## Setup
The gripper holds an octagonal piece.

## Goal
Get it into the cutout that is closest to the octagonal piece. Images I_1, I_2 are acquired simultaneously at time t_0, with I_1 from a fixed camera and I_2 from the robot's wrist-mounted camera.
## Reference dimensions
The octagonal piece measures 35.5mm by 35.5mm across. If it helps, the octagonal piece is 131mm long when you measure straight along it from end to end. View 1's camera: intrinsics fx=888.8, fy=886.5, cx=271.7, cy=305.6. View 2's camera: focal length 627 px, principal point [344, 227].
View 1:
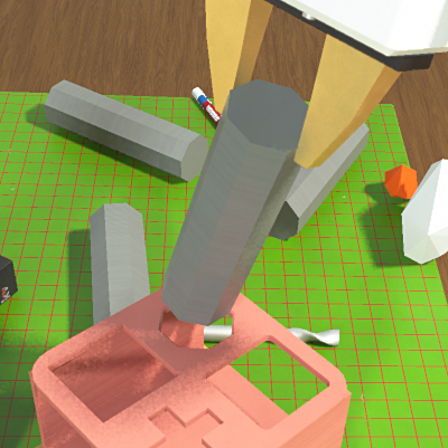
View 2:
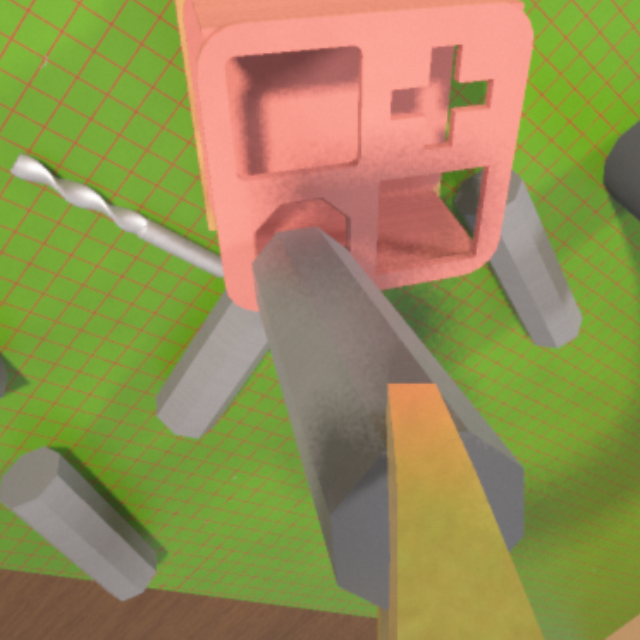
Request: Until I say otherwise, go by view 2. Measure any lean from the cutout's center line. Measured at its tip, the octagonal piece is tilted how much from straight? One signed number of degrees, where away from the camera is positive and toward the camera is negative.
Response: +17.8°

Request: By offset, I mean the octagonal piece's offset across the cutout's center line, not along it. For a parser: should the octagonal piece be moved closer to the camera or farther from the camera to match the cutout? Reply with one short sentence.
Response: It should be moved closer to the camera.

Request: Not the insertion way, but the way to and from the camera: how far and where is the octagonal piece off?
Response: 3.6 mm too far from the camera

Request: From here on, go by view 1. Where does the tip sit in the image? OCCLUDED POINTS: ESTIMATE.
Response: [197, 294]

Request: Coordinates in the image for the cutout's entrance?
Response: [197, 321]

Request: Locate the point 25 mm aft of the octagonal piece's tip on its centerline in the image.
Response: [208, 266]

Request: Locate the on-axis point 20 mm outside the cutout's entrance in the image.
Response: [197, 292]

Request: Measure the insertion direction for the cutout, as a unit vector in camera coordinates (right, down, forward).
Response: [-0.07, 0.72, 0.70]

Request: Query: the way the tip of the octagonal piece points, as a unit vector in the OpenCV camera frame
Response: [-0.29, 0.52, 0.80]

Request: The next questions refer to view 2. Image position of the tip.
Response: [301, 274]

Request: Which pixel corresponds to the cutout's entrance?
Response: [303, 242]

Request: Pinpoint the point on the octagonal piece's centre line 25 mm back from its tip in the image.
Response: [314, 299]

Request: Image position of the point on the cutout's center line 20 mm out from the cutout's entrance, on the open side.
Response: [315, 274]

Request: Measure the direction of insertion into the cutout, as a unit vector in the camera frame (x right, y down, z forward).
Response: [-0.27, -0.54, 0.79]

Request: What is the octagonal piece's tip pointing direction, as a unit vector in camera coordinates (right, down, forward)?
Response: [-0.24, -0.26, 0.93]

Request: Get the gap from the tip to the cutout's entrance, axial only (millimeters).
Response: 13.3 mm

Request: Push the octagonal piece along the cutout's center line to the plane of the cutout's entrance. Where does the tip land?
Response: [294, 253]

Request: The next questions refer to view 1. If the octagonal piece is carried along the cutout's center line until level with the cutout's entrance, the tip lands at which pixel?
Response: [197, 312]
